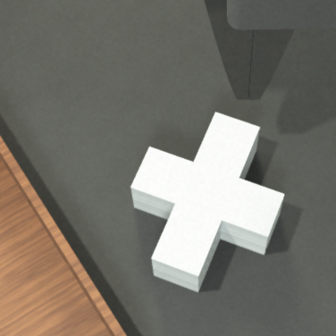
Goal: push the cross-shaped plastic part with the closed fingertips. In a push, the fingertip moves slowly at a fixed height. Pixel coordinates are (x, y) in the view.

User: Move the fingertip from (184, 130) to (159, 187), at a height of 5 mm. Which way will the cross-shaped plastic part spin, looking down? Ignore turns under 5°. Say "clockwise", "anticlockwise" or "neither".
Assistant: anticlockwise
